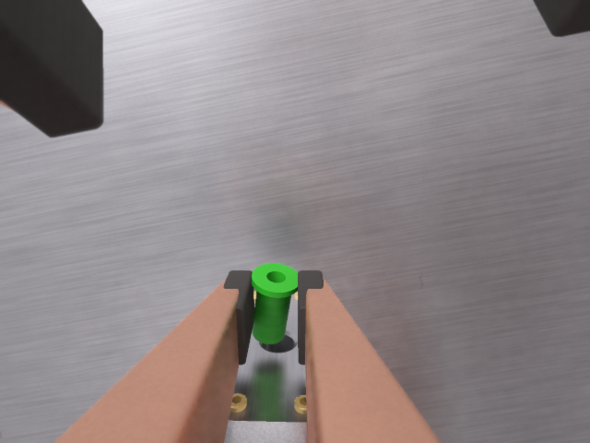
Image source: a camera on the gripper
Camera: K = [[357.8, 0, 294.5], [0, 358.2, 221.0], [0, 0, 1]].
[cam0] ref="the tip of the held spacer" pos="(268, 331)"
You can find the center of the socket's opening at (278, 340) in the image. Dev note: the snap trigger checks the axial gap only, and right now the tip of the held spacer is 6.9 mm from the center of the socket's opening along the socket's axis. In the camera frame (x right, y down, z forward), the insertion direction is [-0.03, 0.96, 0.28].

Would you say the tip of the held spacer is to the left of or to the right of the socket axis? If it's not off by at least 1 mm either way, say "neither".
Left
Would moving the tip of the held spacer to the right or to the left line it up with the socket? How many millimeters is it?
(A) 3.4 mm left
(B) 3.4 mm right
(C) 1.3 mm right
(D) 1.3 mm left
B
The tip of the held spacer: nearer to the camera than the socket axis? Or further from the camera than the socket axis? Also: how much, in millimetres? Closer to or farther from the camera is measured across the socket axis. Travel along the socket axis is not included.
Nearer, 5.0 mm
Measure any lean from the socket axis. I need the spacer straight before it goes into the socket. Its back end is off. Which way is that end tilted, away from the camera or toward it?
Toward the camera.
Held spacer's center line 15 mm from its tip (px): (273, 297)
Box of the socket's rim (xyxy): [261, 331, 294, 350]
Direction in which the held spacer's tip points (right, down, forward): [-0.14, 0.88, 0.45]
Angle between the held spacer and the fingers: 79.5°
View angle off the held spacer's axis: 45.9°
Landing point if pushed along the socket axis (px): (268, 349)
